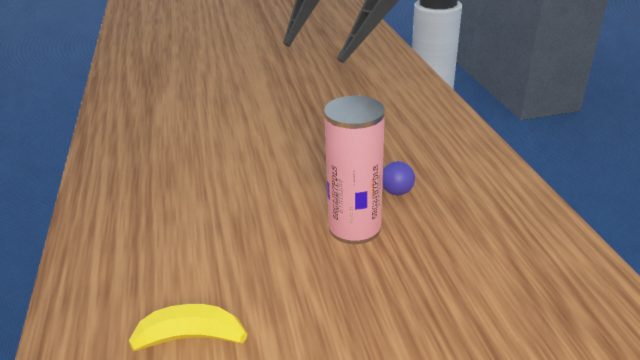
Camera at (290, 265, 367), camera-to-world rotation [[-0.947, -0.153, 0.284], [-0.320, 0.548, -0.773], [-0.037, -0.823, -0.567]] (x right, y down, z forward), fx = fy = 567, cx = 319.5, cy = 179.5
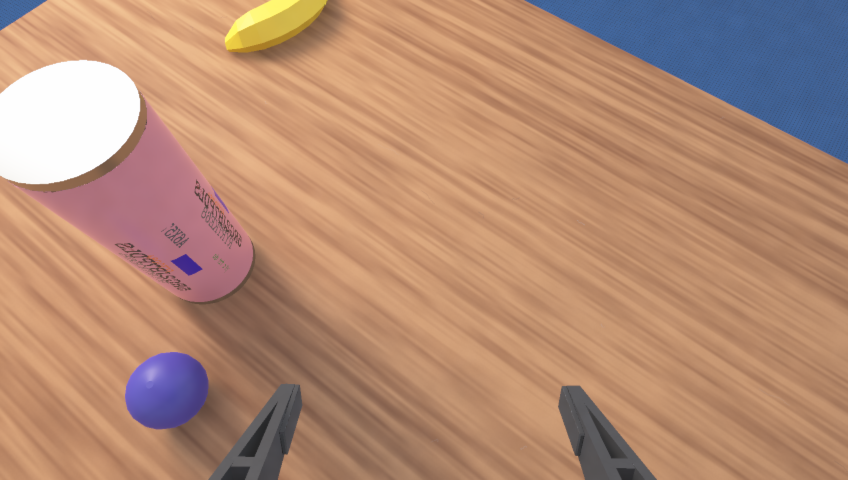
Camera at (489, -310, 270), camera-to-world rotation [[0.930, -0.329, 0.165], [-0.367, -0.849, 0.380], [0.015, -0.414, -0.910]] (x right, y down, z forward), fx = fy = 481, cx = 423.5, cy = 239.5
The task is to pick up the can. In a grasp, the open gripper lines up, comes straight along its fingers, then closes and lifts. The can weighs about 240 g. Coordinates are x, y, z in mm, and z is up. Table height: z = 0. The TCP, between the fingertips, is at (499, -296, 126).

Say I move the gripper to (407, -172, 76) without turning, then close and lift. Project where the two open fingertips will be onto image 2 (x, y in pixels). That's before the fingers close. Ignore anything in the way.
(51, 217) and (217, 218)

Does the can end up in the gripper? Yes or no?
Yes

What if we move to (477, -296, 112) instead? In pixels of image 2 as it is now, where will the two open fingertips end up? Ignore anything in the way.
(240, 425) and (481, 426)

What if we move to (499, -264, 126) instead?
(273, 292) and (510, 294)

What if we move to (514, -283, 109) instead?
(345, 344) and (565, 345)

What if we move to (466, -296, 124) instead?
(189, 440) and (454, 441)
